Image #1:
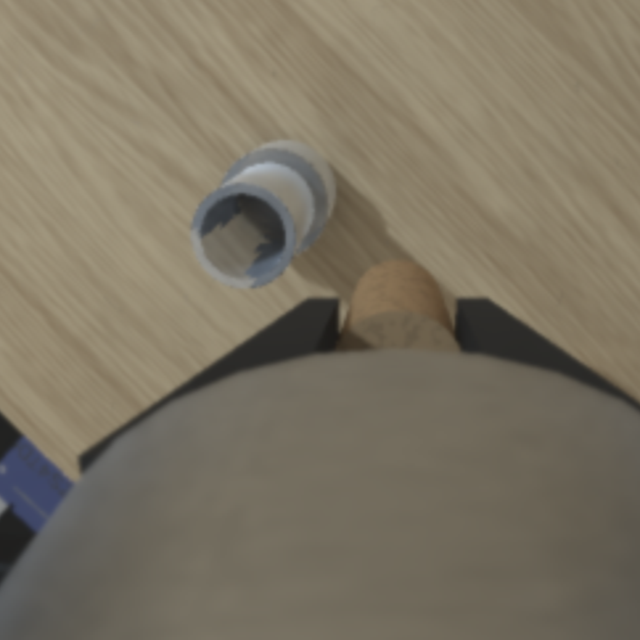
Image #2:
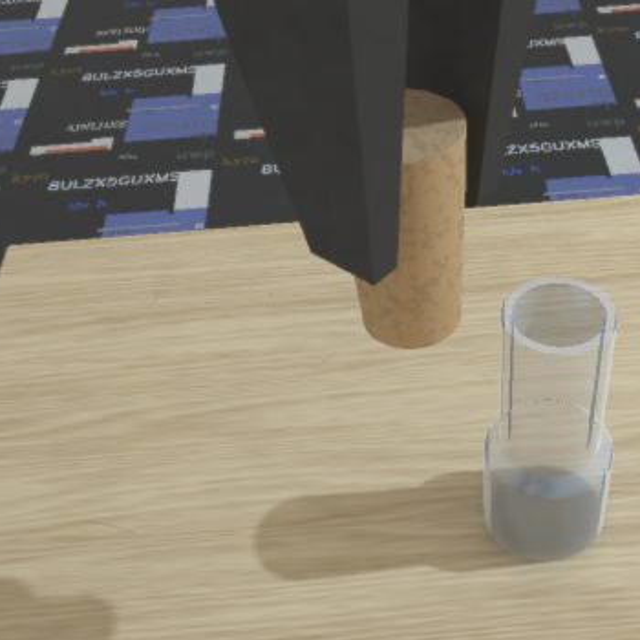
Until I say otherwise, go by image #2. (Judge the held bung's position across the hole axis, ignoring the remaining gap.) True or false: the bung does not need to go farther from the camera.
False

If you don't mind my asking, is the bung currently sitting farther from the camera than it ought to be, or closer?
closer

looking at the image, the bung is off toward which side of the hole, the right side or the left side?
the left side

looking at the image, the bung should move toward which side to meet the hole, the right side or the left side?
the right side
